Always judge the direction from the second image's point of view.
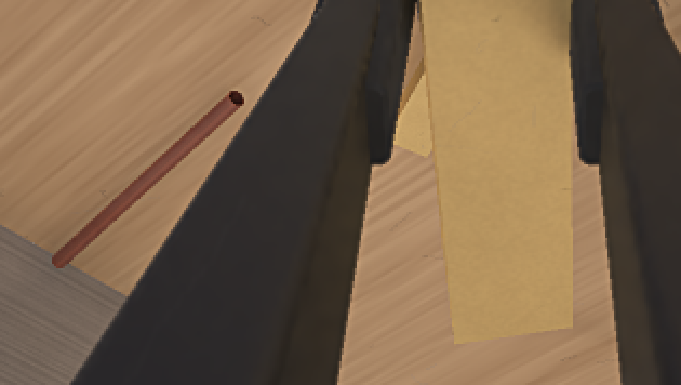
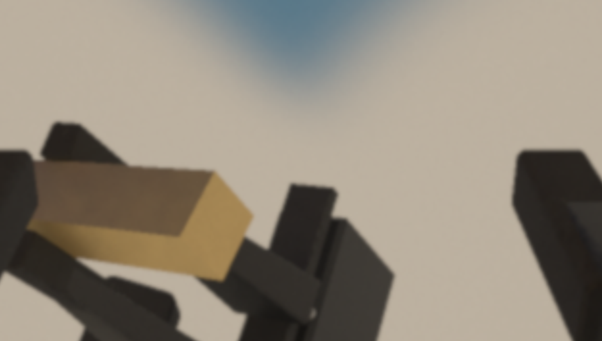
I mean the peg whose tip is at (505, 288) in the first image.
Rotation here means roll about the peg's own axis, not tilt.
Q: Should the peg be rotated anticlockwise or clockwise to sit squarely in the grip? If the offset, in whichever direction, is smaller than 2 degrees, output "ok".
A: Anticlockwise
